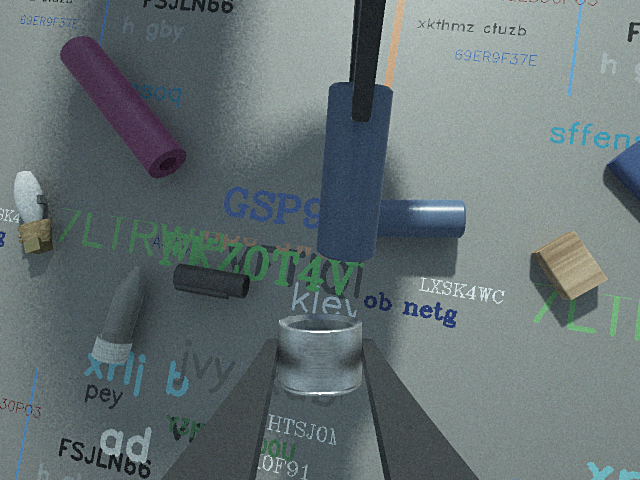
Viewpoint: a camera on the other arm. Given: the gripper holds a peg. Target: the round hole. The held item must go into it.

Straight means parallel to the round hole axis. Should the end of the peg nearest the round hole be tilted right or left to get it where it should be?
right
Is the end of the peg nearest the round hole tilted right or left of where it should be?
left
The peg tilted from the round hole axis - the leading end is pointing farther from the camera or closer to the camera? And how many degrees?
farther, 13°
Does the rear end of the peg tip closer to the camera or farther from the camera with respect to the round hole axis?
closer
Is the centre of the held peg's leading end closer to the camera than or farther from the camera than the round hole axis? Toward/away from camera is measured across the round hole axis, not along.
farther
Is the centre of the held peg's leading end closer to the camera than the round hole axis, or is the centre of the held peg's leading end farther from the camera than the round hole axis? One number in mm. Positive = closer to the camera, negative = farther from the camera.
-3.0
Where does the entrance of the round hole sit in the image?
[319, 321]
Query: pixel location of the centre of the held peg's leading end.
[345, 254]
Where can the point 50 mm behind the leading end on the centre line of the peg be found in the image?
[357, 129]
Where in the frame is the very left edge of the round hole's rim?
[287, 321]
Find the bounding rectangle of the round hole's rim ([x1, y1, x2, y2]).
[286, 314, 353, 329]
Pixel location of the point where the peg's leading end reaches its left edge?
[319, 252]
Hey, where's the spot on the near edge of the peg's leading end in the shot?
[345, 261]
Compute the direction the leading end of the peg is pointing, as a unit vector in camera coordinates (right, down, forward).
[-0.08, 0.97, 0.25]
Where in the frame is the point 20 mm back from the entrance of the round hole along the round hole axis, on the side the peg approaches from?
[319, 272]
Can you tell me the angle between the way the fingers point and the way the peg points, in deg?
0°
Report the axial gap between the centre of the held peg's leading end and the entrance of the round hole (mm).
27.3 mm
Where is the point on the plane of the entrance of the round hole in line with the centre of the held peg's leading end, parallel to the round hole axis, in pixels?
[345, 319]
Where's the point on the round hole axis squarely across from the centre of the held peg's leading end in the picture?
[319, 254]
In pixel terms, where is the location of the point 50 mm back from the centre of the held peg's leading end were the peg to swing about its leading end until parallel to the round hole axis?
[345, 132]
